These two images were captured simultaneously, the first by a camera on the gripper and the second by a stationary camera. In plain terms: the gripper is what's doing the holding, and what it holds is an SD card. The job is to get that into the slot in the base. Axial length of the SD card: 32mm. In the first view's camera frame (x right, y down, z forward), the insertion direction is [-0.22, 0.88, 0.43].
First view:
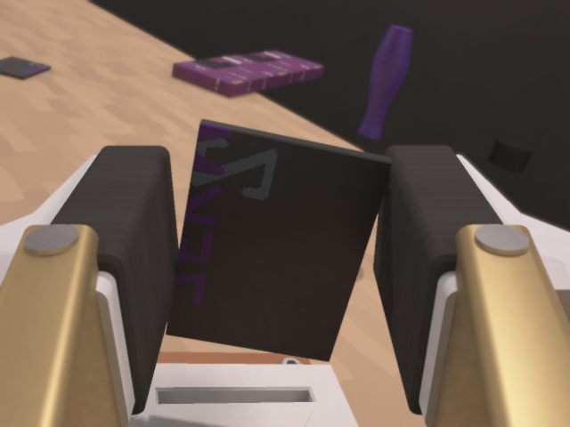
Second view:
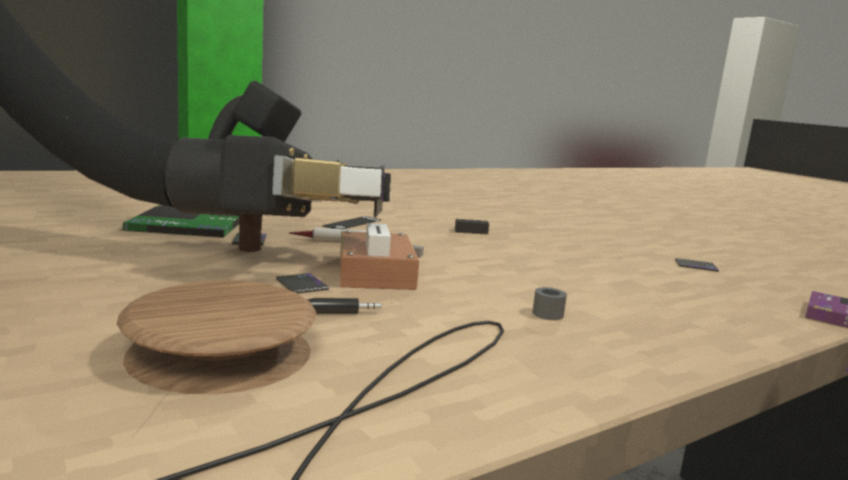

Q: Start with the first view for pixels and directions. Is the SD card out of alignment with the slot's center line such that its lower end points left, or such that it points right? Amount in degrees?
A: 0 degrees
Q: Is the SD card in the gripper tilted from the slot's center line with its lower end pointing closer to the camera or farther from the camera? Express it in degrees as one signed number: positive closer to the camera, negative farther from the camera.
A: -1
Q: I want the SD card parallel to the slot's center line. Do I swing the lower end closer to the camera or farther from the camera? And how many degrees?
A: 1 degree closer
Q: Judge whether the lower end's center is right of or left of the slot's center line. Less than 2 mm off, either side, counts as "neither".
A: neither
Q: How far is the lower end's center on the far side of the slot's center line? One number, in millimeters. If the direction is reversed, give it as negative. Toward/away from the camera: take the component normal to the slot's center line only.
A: -1.1
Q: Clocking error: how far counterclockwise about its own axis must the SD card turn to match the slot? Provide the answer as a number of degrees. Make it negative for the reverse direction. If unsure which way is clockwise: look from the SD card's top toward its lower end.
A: 13
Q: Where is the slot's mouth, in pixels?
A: (238, 394)
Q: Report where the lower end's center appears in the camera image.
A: (248, 344)
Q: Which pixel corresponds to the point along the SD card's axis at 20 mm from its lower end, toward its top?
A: (277, 226)
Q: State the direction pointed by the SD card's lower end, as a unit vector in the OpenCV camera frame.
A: [-0.21, 0.87, 0.44]
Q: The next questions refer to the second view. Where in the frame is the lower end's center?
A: (377, 214)
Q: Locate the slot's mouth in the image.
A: (378, 229)
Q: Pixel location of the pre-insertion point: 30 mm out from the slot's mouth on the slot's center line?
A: (381, 186)
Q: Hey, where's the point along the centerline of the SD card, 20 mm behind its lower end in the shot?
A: (379, 185)
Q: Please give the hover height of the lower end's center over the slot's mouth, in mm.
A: 10.7
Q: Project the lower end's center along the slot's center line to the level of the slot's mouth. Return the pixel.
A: (376, 229)
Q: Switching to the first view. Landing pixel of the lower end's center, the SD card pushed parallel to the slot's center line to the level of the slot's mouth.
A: (234, 399)
